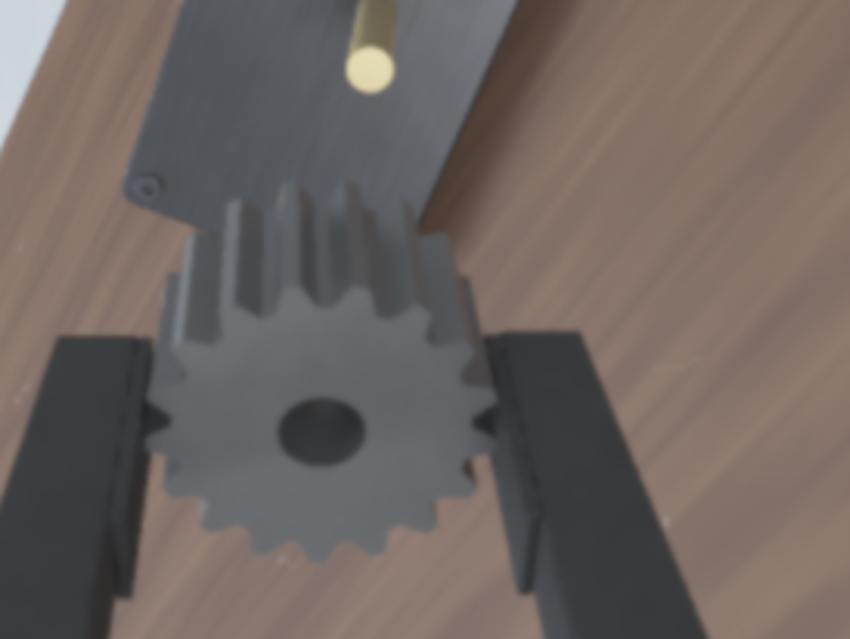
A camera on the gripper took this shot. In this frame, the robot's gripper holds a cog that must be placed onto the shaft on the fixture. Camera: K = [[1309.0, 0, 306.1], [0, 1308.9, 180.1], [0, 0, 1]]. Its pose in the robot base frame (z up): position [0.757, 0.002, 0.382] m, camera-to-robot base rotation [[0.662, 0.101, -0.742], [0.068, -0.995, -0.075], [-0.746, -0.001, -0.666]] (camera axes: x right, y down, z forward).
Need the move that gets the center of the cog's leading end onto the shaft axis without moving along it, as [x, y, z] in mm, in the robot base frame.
[2.3, 2.9, -0.9]
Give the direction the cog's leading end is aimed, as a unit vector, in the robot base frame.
[-0.71, 0.42, -0.57]
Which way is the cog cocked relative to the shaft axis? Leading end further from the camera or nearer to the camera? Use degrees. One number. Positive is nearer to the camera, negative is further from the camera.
6
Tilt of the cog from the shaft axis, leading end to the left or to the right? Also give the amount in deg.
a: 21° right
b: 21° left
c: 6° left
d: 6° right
c
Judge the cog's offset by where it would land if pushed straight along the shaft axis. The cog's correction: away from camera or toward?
Toward the camera.
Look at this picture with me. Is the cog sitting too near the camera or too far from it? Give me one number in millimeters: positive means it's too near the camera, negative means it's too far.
-3.2 mm
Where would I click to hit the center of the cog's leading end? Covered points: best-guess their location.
[317, 316]
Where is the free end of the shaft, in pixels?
[369, 70]
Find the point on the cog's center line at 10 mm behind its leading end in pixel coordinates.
[319, 375]
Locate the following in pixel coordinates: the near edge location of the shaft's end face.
[373, 48]
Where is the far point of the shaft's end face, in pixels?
[366, 91]
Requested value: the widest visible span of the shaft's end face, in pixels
45
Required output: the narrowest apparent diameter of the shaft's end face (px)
43
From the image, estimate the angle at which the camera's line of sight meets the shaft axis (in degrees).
18
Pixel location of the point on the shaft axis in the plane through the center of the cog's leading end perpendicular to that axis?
[340, 291]
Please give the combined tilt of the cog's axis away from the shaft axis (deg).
9
